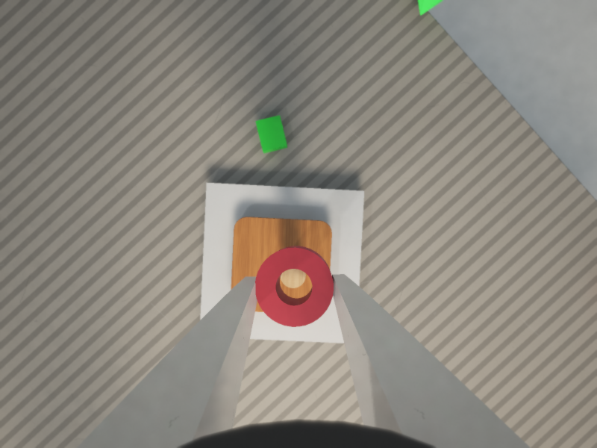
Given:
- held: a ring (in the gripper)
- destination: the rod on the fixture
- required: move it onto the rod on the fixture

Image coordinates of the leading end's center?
(296, 281)
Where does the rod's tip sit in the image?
(293, 275)
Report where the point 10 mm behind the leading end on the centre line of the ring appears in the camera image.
(294, 284)
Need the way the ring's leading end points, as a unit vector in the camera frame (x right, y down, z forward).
[0.06, 0.02, 1.00]
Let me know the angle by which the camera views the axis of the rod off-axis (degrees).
10 degrees
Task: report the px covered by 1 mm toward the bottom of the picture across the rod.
1.7
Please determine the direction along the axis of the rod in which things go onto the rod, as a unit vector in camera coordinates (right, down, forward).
[-0.01, -0.02, 1.00]
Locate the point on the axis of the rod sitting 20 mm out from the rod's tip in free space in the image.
(292, 282)
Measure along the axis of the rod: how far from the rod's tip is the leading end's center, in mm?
Can't tell exactly from nearly end-on: probably 1 to 21 mm. A side view would settle it.
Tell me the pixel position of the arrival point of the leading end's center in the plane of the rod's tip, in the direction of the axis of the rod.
(296, 276)
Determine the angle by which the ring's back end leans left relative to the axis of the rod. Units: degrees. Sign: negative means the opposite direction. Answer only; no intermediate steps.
+4
